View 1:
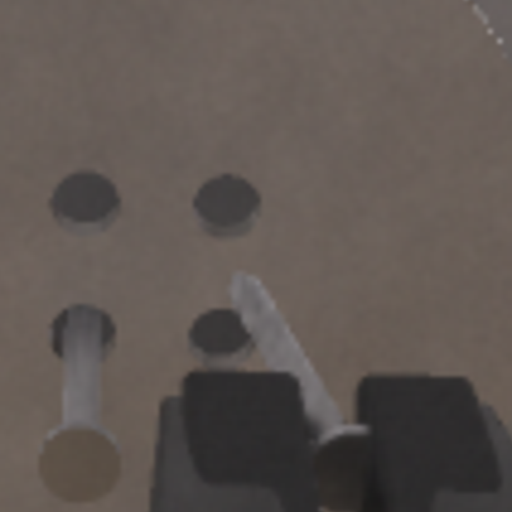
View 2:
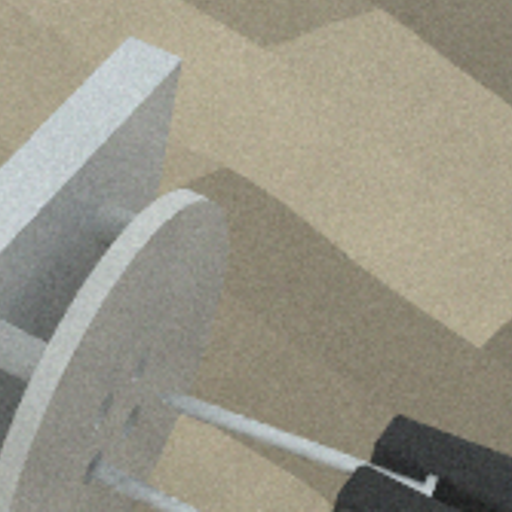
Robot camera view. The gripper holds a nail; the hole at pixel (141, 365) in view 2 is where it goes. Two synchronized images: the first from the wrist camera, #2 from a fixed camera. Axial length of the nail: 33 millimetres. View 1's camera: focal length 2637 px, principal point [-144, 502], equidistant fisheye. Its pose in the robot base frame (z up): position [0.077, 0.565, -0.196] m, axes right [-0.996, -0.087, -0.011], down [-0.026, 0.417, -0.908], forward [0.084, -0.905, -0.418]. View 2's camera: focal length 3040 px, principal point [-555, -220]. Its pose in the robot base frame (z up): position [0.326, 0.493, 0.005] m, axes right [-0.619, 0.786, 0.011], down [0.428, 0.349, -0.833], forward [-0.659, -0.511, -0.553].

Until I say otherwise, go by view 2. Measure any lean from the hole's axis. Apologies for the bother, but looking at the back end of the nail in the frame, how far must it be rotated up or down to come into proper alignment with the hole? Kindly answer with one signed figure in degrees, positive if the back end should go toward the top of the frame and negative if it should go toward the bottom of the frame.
-6.3°
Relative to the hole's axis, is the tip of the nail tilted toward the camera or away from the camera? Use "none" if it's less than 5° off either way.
Toward
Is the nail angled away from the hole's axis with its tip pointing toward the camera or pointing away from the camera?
Toward
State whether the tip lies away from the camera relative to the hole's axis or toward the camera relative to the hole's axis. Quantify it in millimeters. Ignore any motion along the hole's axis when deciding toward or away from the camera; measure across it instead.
Away, 3.2 mm
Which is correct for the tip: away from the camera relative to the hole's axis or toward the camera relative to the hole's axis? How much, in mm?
Away, 3.2 mm
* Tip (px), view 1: [235, 274]
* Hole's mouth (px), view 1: [227, 207]
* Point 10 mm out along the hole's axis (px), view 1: [234, 257]
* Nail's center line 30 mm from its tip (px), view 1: [340, 454]
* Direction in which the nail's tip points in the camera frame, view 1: [-0.06, -0.41, 0.91]
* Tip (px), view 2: [156, 394]
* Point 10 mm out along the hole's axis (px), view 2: [219, 403]
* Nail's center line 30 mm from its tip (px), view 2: [408, 487]
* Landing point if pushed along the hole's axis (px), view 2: [139, 386]
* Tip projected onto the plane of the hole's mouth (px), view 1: [234, 263]
